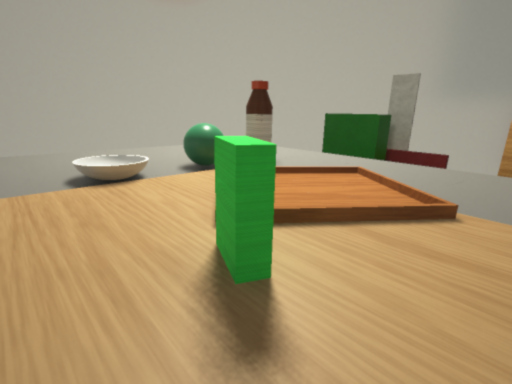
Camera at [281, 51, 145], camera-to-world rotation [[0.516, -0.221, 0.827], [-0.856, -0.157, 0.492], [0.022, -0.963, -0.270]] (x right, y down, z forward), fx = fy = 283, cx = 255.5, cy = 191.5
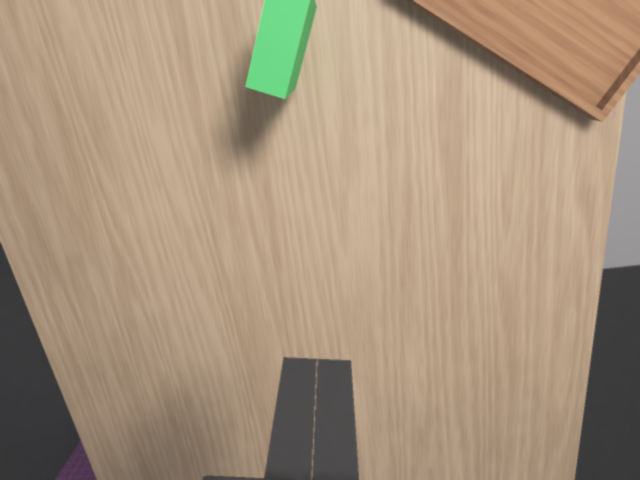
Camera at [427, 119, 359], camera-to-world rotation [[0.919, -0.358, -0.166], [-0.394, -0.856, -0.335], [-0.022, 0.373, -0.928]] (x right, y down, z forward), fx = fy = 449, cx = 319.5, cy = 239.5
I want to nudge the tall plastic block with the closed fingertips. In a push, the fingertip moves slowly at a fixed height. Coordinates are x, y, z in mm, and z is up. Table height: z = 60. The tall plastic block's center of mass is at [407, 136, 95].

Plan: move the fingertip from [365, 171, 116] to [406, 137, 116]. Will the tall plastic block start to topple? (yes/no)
yes
